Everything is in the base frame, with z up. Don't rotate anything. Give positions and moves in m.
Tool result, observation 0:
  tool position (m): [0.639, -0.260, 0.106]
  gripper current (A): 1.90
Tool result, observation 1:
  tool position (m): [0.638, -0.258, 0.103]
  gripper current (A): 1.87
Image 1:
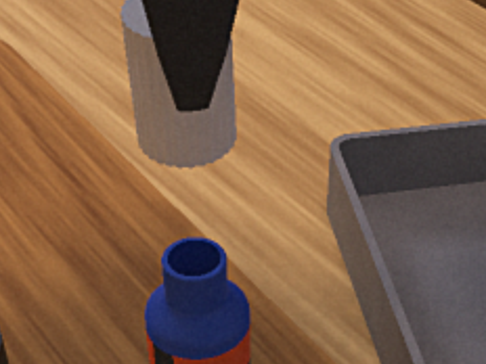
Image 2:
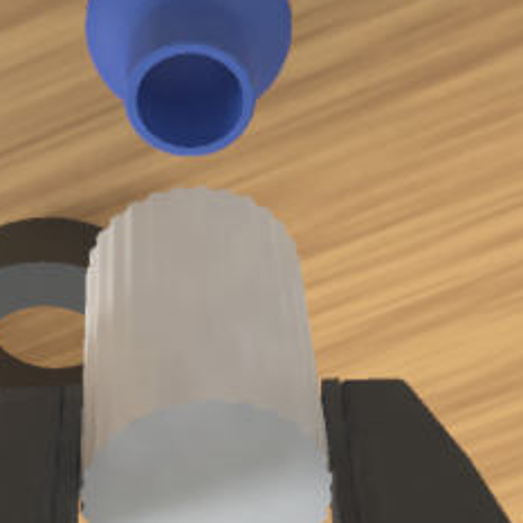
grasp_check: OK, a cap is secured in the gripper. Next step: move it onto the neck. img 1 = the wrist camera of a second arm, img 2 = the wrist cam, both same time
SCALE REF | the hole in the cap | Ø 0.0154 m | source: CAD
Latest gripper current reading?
1.87 A
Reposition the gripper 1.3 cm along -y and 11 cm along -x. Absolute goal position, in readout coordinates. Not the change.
[0.528, -0.271, 0.103]
